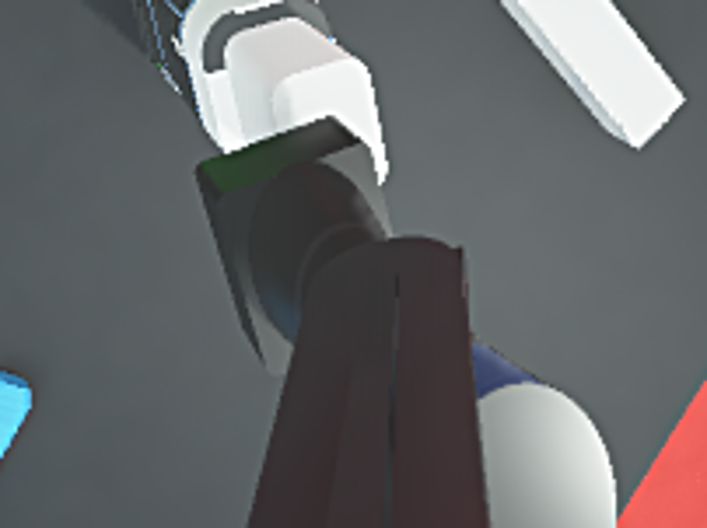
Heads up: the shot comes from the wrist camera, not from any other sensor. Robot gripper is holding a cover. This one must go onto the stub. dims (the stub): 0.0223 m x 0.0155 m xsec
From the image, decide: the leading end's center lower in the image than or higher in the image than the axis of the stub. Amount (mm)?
lower, 10 mm
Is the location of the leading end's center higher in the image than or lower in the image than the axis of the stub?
lower
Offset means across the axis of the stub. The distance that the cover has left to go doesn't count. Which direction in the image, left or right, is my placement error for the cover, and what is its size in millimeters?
Left, 9 mm
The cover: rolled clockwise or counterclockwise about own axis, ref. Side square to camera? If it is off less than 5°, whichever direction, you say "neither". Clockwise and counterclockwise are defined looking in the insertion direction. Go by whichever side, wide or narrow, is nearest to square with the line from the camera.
clockwise
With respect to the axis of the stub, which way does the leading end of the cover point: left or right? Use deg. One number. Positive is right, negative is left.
0
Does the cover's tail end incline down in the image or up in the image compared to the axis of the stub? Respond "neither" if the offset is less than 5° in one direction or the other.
neither
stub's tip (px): [330, 136]
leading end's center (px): [289, 225]
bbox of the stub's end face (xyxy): [266, 52, 390, 217]
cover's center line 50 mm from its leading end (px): [434, 406]
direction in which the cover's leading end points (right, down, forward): [-0.35, -0.29, 0.89]
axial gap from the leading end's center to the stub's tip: 8 mm
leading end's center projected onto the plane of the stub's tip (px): [273, 204]
